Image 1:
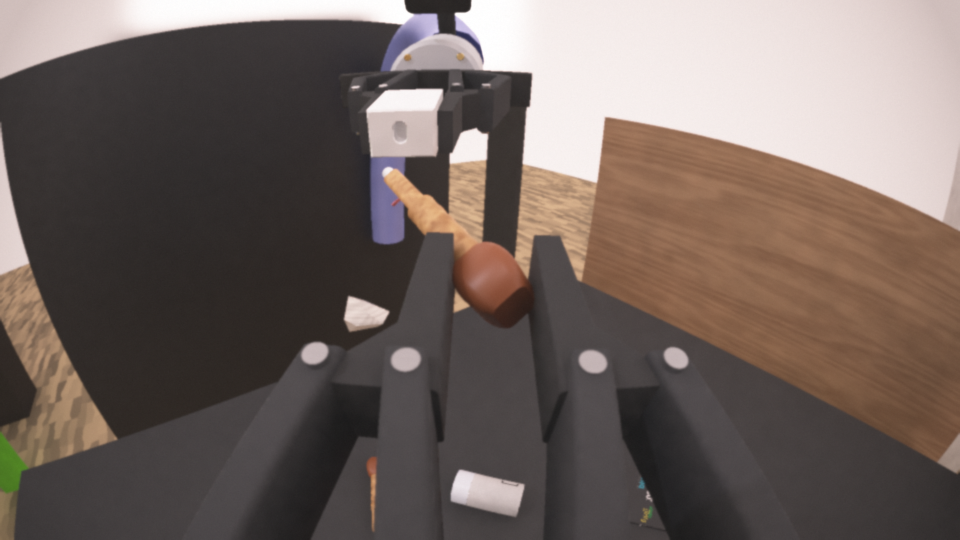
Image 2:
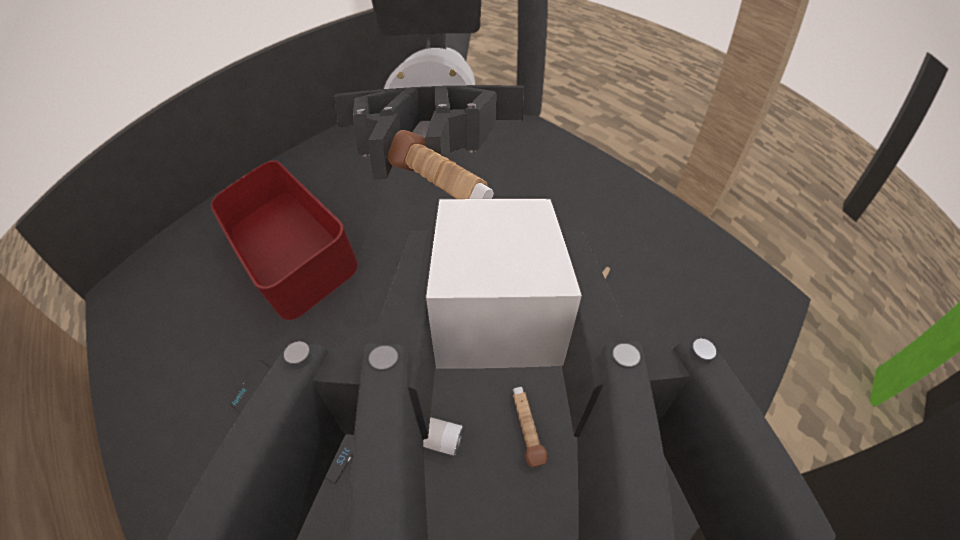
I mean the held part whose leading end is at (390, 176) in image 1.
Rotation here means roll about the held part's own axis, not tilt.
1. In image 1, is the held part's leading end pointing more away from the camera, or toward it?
Away

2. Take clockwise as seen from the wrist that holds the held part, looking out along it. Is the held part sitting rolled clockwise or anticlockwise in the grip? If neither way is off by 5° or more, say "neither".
Anticlockwise
